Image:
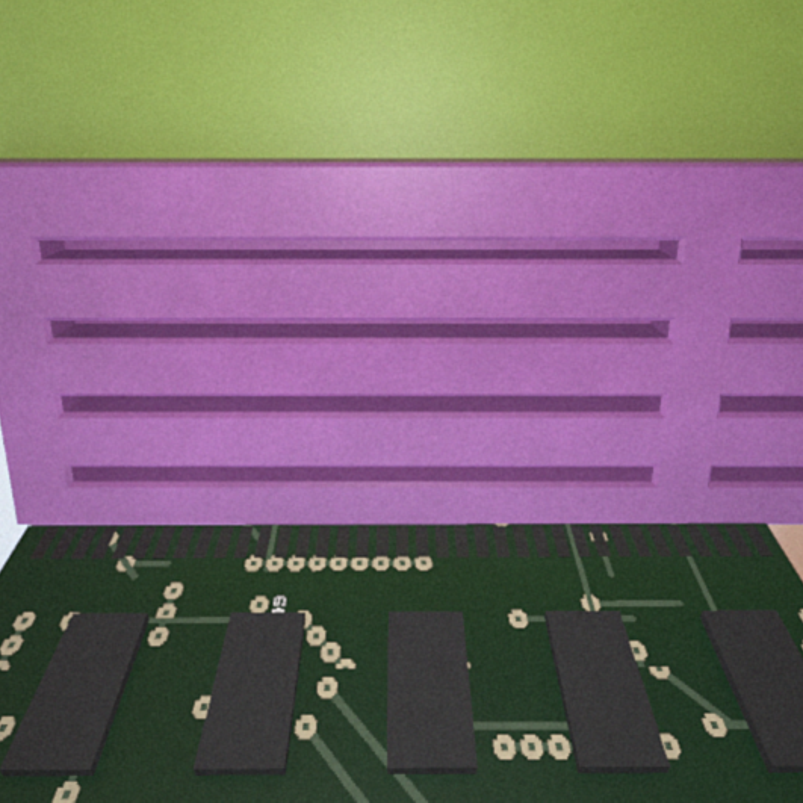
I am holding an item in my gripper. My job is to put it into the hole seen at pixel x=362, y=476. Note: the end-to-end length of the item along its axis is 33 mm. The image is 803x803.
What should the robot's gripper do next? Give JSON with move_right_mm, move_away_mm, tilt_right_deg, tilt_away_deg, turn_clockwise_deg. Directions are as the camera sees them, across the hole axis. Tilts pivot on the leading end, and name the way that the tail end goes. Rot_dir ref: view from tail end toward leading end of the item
{"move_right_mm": -4.5, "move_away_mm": 4.9, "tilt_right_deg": -1, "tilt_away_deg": -15, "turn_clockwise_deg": 0}
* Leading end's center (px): [398, 527]
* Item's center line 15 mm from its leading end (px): [398, 684]
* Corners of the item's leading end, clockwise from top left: [44, 523], [749, 521], [745, 531], [49, 533]
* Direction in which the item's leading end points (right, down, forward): [0.00, -0.48, 0.88]
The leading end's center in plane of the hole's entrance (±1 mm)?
No
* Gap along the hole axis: 16 mm
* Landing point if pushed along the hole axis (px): [398, 445]
